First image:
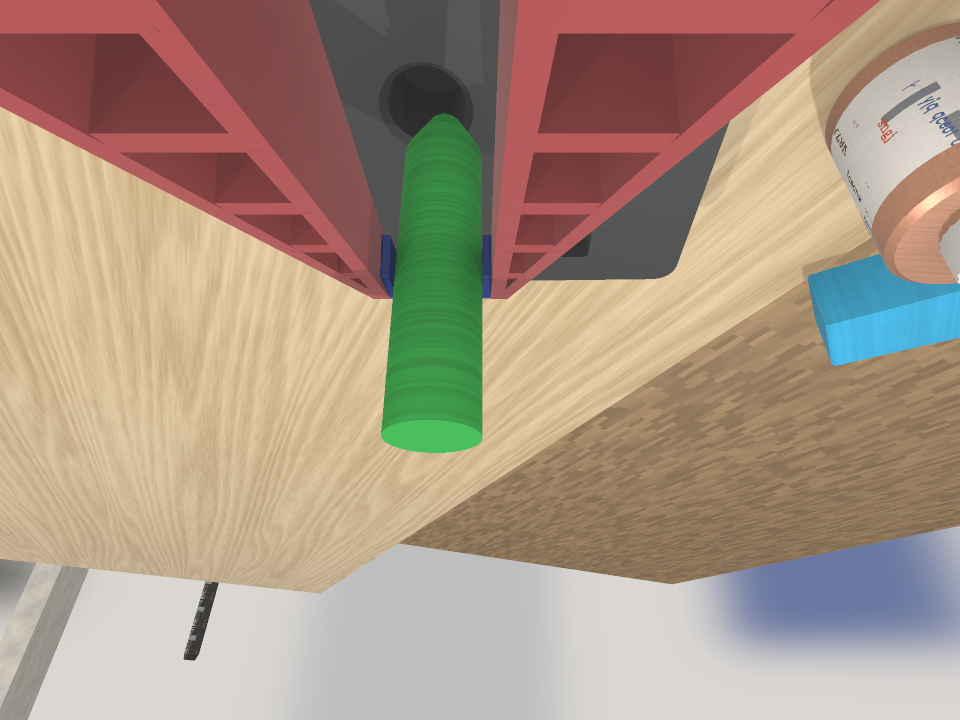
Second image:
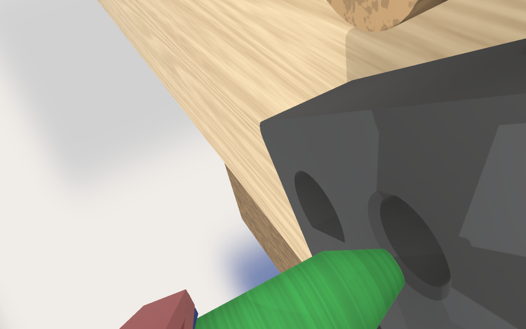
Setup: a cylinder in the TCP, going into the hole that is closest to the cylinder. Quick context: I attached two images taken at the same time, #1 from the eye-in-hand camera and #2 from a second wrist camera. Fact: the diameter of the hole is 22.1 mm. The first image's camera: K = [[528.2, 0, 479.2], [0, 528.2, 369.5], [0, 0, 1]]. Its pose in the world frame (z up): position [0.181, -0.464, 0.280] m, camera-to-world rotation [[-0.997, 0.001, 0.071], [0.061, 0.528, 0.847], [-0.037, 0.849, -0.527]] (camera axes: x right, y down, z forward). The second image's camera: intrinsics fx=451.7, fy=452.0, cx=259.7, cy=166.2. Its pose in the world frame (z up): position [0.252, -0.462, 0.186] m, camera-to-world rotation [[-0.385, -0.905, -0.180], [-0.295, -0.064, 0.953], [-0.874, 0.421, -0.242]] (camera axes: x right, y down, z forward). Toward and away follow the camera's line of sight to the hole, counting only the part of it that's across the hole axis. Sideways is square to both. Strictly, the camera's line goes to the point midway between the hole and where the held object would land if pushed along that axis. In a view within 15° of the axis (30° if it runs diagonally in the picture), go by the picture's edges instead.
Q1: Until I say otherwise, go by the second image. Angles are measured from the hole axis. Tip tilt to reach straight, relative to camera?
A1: 6° away from the camera.
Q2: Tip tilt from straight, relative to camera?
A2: 6° toward the camera.
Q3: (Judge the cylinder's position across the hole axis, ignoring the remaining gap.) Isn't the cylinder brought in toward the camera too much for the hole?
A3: No
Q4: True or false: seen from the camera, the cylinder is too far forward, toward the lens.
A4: False
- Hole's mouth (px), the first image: (426, 109)
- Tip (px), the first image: (445, 127)
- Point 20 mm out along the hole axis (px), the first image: (419, 155)
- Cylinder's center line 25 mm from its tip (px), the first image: (442, 195)
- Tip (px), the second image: (392, 266)
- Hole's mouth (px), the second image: (405, 245)
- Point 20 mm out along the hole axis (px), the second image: (328, 290)
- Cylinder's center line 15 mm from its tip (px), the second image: (334, 298)
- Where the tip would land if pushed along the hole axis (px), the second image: (402, 260)
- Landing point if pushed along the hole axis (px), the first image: (445, 121)
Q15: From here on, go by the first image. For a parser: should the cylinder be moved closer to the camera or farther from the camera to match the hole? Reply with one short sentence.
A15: It should be moved closer to the camera.
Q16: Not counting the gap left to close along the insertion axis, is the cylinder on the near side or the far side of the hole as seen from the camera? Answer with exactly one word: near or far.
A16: far
